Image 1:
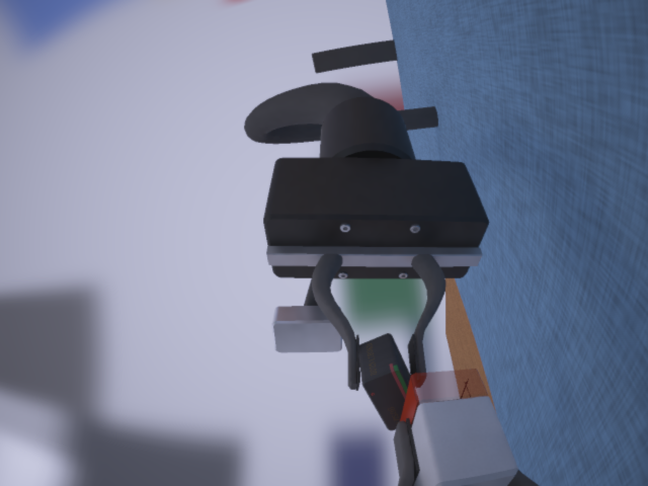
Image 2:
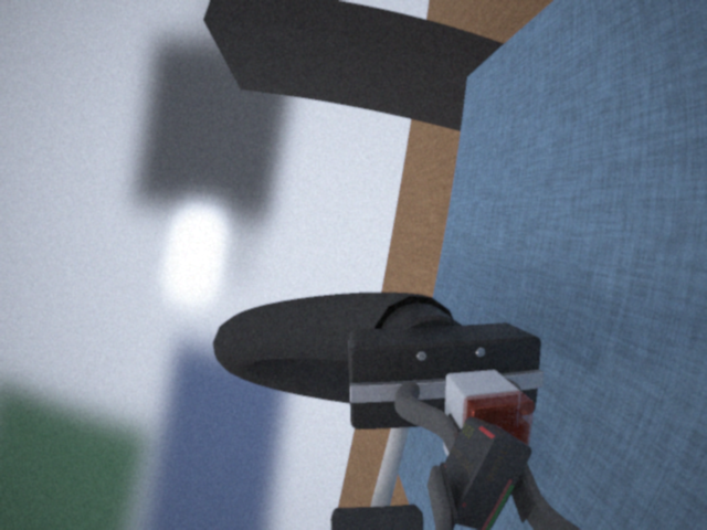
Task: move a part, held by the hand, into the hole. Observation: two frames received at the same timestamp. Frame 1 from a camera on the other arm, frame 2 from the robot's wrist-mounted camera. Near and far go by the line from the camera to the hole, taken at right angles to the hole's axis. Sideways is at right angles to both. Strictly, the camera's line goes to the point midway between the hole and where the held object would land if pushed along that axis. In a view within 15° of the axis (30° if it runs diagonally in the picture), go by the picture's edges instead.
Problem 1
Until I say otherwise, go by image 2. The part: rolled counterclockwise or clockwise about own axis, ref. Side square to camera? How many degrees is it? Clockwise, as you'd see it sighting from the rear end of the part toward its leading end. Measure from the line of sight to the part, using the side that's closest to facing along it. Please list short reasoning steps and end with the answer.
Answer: Across its leading end, its midline runs from x=449, y=493 to x=484, y=423
Square to the camera, that would run from x=435, y=485 to x=497, y=432
So it's rolled about 25° counterclockwise
Answer: counterclockwise, 25°
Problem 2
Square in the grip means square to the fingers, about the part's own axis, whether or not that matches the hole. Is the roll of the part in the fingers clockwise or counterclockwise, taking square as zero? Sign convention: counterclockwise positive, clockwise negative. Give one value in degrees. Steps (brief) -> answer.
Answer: Across its leading end, its midline runs from x=449, y=493 to x=484, y=423
Square in the fingers, that would run from x=465, y=494 to x=467, y=421
So it's rolled about 26° clockwise
Answer: -26
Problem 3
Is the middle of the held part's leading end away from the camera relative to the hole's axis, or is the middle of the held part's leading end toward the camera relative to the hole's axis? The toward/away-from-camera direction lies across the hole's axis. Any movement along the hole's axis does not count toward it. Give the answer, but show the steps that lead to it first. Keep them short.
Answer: Image 2: leading end at x=467, y=459, hole at x=500, y=452
Image 1: leading end at x=394, y=402, hole at x=434, y=406
Let g be the gap along the axis, d the offset away from image 2's camera, and s the offset to the right in image 2
s ≈ -11.6 mm
In image 2 it looks -5.2 mm out along the axis: 0.59 g + 0.8 d + 0.05 s = -5.2
In image 1 it looks -14.1 mm across the axis (right is positive): 0.8 d + 0.6 s = -14.1
Solving: g = 4.3 mm, d = -8.9 mm
Answer: toward
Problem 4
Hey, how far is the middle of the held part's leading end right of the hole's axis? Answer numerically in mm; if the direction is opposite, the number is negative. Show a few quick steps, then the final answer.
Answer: Leading end at x=467, y=459, hole at x=500, y=452
Gap along the axis ≈ 4.3 mm
Pushed straight in, it lands at x=463, y=453
Its miss has a component of 31.4 px left
Scale that way ≈ 2.7 px/mm
Offset = 31.4 / 2.7 = 11.6 mm
Answer: -11.6
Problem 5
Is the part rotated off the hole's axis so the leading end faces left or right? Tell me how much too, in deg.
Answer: left, 6°
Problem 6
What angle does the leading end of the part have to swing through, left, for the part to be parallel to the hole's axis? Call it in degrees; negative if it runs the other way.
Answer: -6
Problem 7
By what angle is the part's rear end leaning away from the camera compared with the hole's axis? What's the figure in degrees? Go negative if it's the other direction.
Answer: -7
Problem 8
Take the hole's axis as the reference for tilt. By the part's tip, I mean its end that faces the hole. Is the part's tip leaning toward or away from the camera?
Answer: It's leaning away from the camera.
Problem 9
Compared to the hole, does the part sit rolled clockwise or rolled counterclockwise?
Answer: clockwise
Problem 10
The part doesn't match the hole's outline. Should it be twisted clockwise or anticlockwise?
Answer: anticlockwise
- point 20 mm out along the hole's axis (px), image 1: x=423, y=369
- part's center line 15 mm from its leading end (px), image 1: x=389, y=379
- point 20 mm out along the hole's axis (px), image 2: x=520, y=478
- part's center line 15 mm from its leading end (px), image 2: x=480, y=474
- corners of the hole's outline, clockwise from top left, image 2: x=482, y=416, x=525, y=411, x=515, y=482, x=475, y=489
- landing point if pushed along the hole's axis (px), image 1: x=396, y=411
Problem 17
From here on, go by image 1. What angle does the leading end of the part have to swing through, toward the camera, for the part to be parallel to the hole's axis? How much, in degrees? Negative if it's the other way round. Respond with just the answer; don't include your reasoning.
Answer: -10
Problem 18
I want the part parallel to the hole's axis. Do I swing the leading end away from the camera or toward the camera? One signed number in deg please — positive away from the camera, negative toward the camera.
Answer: 10
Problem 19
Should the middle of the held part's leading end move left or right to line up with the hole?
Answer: right
